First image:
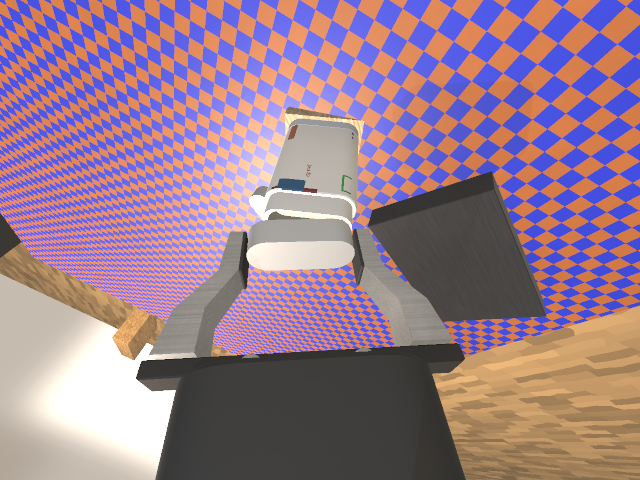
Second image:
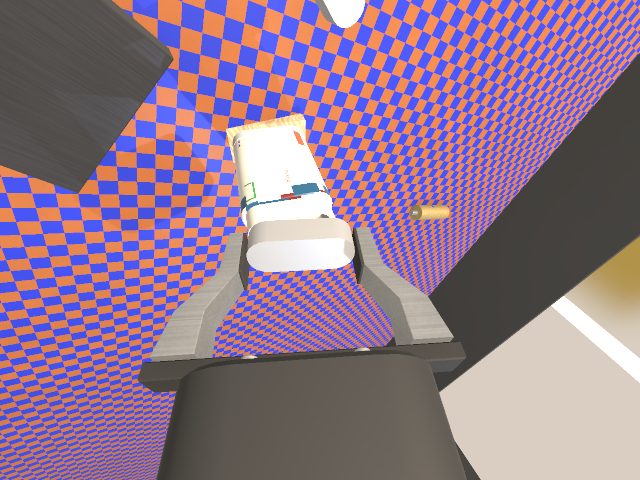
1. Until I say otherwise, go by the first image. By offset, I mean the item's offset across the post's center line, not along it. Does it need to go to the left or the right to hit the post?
right
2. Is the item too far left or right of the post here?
left
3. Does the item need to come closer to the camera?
Yes.
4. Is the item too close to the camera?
No.
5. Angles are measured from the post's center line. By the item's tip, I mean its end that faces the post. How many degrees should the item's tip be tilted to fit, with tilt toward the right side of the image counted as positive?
10°
